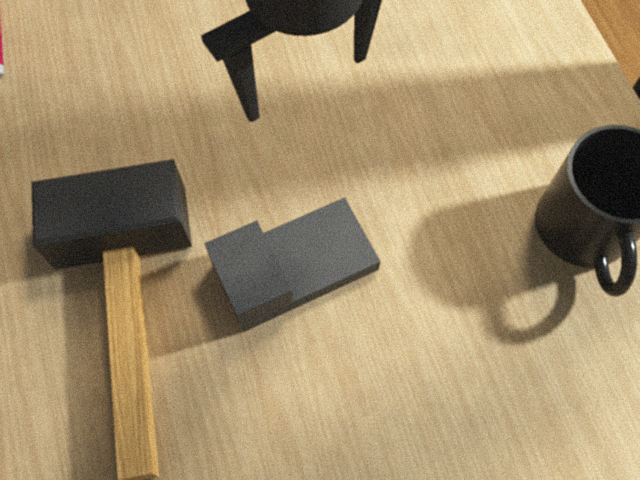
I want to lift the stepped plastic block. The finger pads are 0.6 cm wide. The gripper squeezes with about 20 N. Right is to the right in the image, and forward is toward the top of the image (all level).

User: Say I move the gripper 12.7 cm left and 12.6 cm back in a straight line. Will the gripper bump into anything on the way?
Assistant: No.
